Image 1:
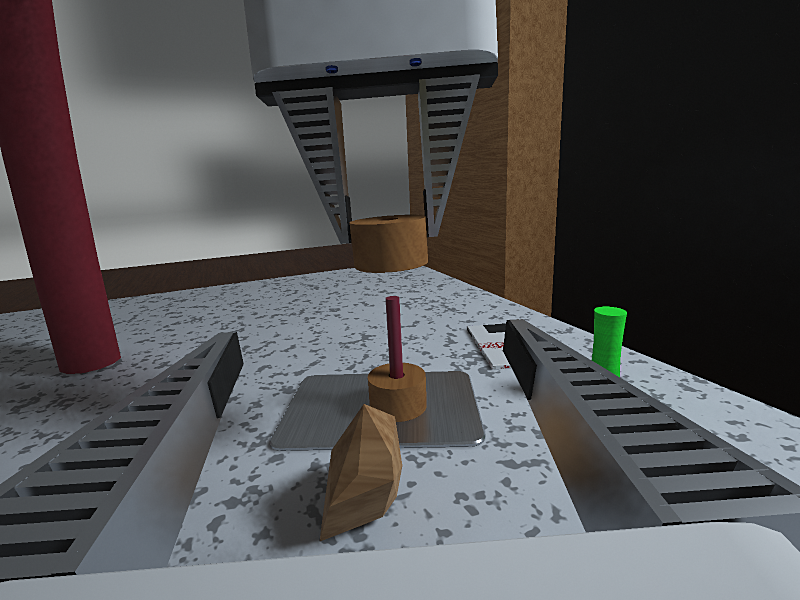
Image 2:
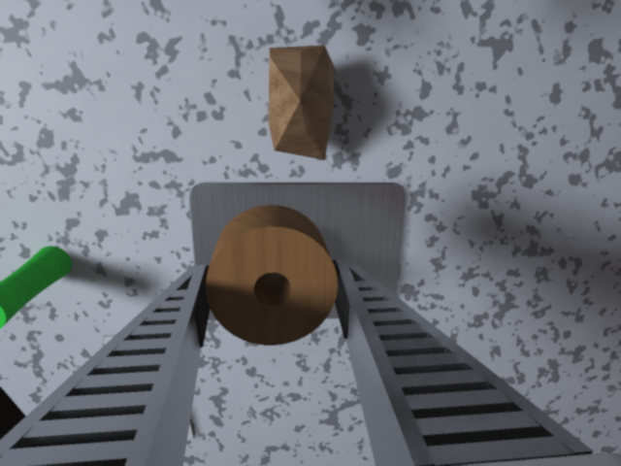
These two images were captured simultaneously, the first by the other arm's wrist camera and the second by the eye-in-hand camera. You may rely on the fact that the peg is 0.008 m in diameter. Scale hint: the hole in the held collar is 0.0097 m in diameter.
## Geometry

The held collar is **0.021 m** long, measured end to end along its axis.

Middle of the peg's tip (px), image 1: (392, 297)
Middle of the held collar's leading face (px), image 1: (391, 264)
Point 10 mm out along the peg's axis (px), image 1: (391, 280)
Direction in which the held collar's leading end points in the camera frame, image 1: [0.08, 0.96, 0.27]
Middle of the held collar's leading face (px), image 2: (271, 258)
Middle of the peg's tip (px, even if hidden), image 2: (280, 312)
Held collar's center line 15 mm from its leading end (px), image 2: (272, 279)
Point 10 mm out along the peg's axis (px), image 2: (280, 325)
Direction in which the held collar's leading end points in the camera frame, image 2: [-0.08, -0.32, 0.94]
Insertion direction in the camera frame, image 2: [-0.05, -0.32, 0.95]
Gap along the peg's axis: 0.0266 m
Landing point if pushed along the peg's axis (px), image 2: (272, 230)
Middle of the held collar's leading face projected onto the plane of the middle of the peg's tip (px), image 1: (394, 317)
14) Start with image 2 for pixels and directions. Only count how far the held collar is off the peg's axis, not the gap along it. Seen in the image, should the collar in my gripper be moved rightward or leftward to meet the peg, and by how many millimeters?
Rightward, 3.4 mm
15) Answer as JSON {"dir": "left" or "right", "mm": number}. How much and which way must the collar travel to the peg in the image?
{"dir": "right", "mm": 3.4}
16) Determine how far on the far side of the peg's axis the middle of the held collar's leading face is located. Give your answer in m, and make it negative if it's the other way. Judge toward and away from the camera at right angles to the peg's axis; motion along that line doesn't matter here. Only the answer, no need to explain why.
-0.0343
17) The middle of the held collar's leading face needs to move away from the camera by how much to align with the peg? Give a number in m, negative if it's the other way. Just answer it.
0.0343
